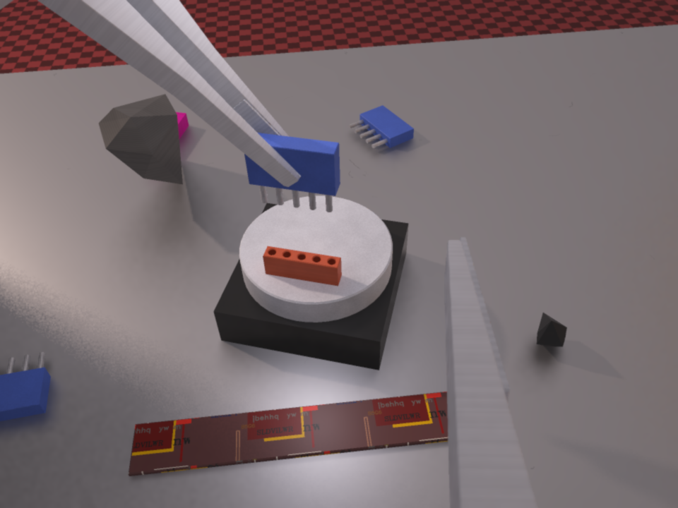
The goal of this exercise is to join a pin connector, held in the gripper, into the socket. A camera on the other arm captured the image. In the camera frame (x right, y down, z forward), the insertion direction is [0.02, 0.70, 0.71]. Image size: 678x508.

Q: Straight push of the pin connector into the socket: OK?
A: Yes. It's lined up and straight, so slide it straight in.
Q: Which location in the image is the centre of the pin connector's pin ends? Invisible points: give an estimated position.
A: (296, 205)
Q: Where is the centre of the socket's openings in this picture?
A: (301, 256)
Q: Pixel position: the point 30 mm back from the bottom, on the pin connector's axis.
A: (291, 154)
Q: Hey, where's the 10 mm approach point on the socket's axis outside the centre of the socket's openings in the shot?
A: (300, 242)
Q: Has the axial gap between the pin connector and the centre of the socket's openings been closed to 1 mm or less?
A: no
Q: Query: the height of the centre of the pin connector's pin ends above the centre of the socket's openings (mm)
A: 34.8 mm
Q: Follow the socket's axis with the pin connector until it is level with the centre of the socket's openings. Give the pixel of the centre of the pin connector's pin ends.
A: (301, 256)
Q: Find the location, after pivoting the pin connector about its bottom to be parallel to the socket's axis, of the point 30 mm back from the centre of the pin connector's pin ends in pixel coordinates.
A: (291, 154)
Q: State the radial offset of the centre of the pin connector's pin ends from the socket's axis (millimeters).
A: 0.2 mm
